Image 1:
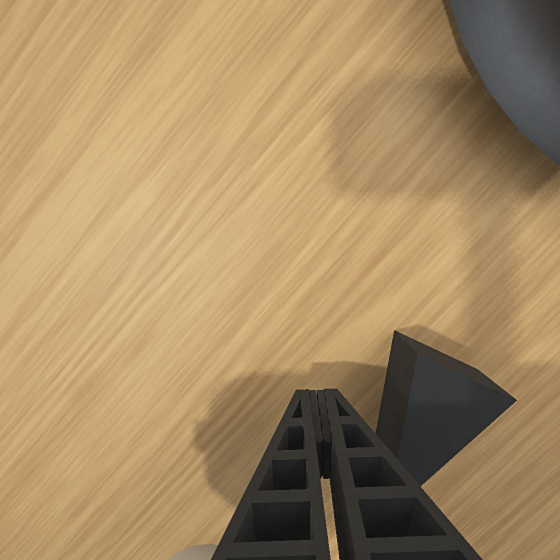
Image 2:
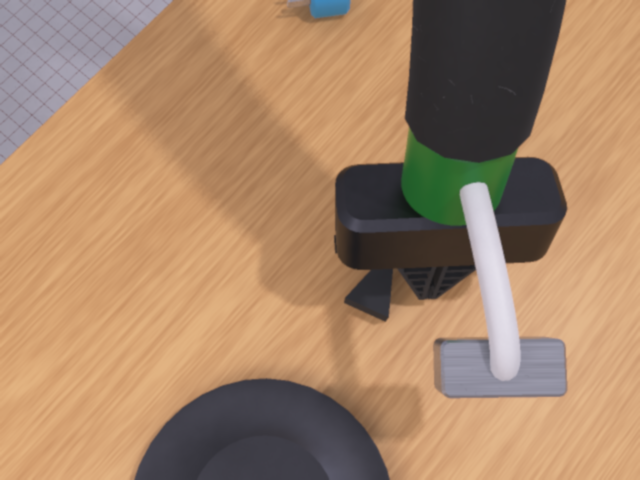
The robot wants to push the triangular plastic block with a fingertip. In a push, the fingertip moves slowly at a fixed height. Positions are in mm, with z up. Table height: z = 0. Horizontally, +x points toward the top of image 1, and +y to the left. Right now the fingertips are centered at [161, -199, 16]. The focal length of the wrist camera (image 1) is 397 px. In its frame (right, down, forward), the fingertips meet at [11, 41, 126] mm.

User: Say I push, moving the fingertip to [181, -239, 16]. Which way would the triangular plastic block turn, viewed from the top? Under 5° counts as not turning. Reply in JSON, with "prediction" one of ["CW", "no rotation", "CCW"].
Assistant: {"prediction": "CW"}

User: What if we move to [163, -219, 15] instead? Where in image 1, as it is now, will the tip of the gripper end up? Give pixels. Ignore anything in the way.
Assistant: [380, 399]

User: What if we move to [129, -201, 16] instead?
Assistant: [322, 499]

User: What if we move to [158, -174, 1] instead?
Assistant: [241, 395]

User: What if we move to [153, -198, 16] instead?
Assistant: [314, 430]
